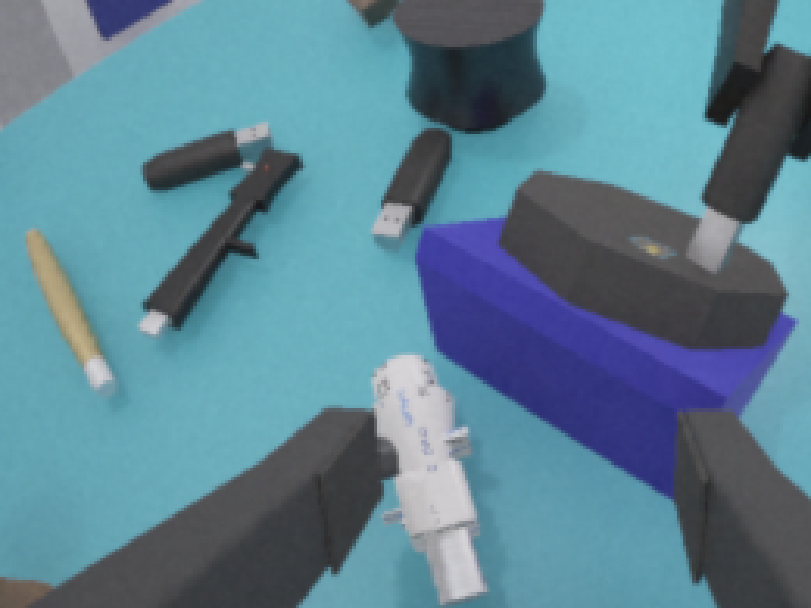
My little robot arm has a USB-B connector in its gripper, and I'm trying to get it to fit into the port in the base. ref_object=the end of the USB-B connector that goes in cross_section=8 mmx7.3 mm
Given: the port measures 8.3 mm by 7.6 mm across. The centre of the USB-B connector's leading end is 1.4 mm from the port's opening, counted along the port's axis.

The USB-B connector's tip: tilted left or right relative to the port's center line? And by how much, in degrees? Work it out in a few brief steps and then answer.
Tip at [704, 263]
30 mm back along its center line: [765, 128]
If it were straight, that would be at [761, 126]
The difference has a component of 3.8 px right
At about 5.13 px/mm, that's 3.8 / 5.13 = 0.7 mm
Its rear end leans asin(0.7 / 30) = 1° that way, so its tip points left
Final answer: Left, 1°
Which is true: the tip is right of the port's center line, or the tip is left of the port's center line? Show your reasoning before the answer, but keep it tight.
Tip at [704, 263], port at [651, 246]
Gap along the axis ≈ 1.4 mm
Pushed straight in, it lands at [701, 269]
Its miss has a component of 55.0 px right
Scale that way ≈ 4.88 px/mm
Offset = 55.0 / 4.88 = 11.3 mm
Final answer: Right
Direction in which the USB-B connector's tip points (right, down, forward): [-0.33, 0.86, 0.39]
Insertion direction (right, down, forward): [-0.33, 0.88, 0.34]
